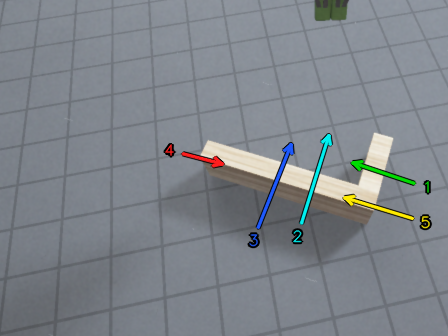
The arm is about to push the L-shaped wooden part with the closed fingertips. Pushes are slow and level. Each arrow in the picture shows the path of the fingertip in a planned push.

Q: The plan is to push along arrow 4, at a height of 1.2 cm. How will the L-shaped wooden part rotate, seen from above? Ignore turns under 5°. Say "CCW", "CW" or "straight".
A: straight
